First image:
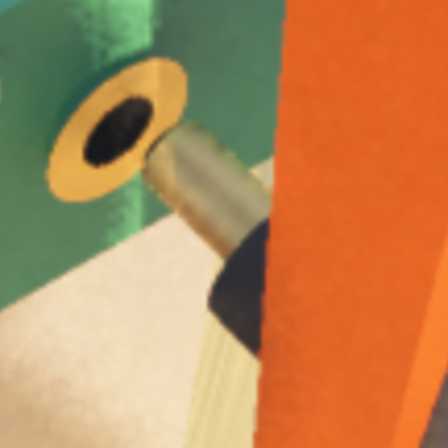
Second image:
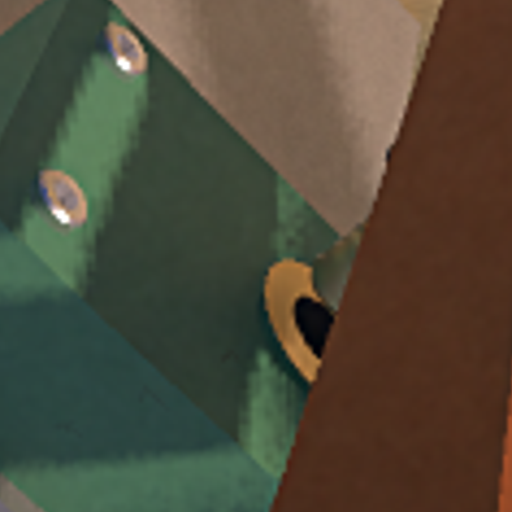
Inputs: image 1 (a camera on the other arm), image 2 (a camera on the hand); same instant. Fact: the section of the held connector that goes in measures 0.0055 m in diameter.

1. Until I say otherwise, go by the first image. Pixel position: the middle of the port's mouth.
(117, 131)

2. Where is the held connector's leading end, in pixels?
(164, 144)

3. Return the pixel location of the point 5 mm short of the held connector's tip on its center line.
(213, 193)

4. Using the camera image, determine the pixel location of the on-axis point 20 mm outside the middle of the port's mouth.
(311, 319)

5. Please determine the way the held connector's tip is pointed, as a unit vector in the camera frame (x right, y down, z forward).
[-0.62, -0.71, 0.34]

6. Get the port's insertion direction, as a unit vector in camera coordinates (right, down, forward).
[-0.59, -0.69, 0.43]

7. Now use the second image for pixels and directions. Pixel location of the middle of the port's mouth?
(320, 331)

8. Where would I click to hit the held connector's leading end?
(329, 295)

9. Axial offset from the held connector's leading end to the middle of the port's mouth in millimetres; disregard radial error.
2.6 mm

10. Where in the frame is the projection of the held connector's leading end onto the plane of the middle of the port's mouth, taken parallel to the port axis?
(303, 312)

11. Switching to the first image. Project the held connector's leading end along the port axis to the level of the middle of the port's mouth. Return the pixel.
(140, 121)

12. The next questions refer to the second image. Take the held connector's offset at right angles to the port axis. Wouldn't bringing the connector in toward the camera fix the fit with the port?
No

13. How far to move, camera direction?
0.6 mm away from the camera.

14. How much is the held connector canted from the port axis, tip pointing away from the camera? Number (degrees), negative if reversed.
-3

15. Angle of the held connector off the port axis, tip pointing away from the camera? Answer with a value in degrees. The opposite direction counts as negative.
-3
